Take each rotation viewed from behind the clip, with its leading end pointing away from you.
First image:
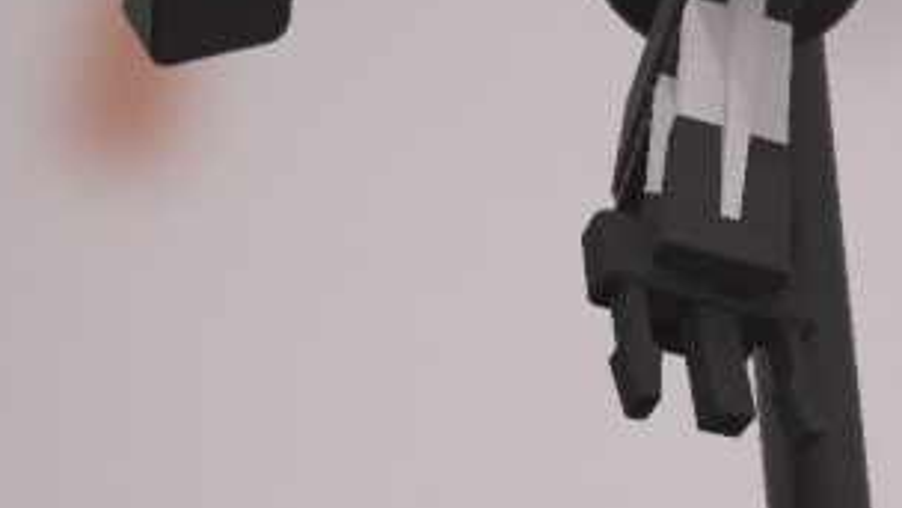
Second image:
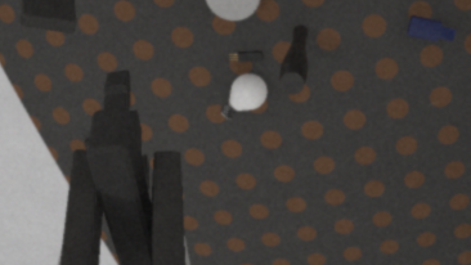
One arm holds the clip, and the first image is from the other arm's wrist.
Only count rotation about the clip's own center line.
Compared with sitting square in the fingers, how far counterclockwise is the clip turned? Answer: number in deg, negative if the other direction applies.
+11

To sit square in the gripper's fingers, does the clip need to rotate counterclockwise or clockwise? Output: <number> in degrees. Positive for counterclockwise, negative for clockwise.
-11

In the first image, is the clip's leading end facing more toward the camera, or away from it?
toward
